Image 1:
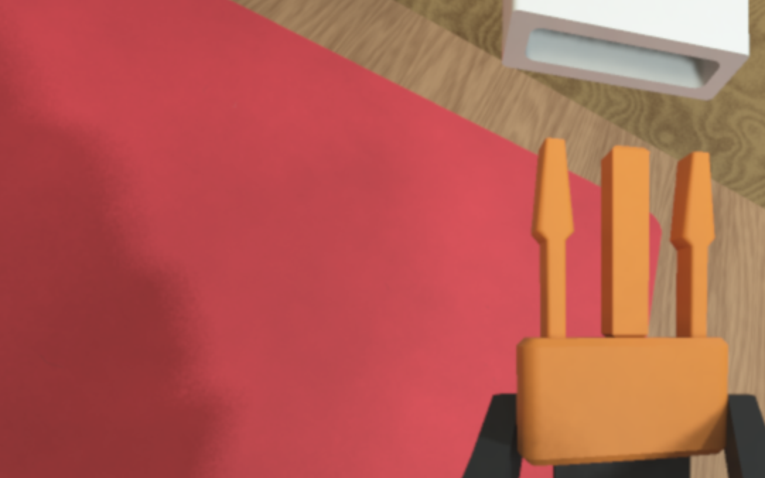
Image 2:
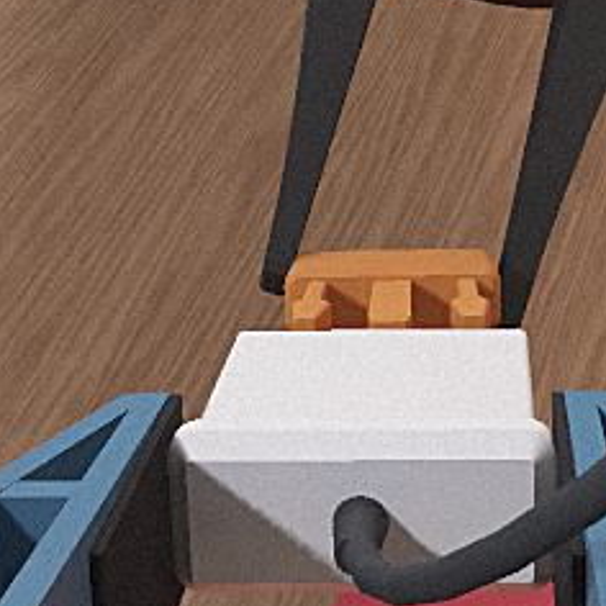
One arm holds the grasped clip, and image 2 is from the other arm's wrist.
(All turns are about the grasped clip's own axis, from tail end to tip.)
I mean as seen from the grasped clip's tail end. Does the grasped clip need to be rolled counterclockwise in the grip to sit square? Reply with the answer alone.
yes
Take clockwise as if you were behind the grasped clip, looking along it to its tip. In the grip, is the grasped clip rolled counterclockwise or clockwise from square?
clockwise
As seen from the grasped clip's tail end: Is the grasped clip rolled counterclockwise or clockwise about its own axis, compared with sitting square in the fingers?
clockwise
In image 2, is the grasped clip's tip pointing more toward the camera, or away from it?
toward
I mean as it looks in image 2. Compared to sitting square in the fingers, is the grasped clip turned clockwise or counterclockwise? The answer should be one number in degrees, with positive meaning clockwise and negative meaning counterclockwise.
-17.2
